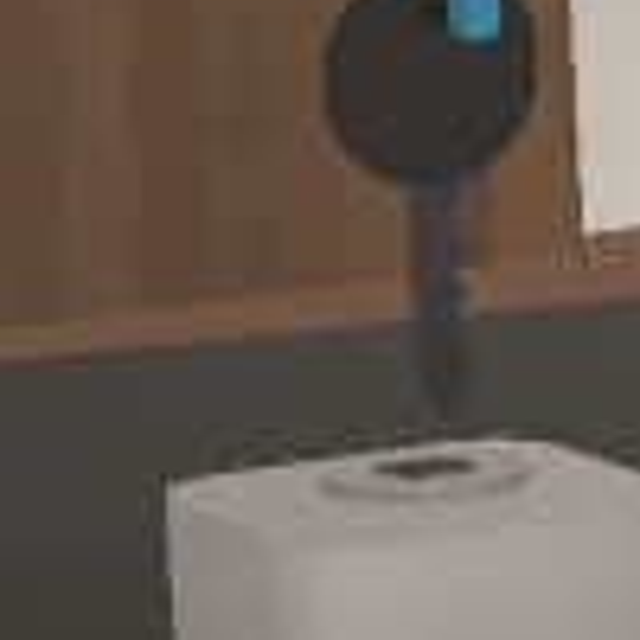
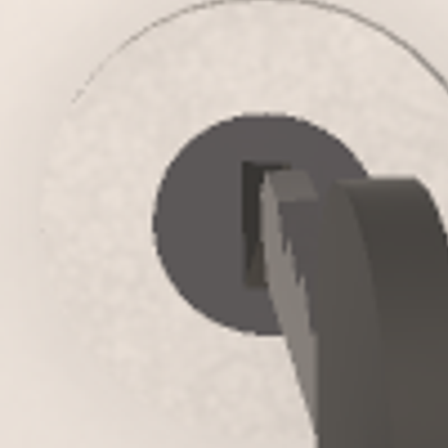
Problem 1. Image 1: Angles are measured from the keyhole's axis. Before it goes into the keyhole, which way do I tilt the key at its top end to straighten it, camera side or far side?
Far side
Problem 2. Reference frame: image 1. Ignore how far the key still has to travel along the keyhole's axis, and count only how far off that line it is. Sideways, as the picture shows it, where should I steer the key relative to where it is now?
Further left
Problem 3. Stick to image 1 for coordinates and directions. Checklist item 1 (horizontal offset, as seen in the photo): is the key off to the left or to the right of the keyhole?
Right
